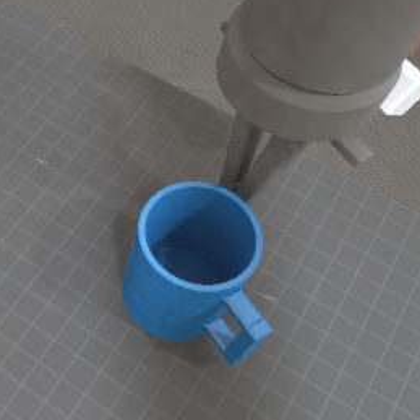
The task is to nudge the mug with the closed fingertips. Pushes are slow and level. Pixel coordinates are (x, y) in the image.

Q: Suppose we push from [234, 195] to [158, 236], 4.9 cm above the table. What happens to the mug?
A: It slides, and turns counterclockwise by about 35° (seen from above).
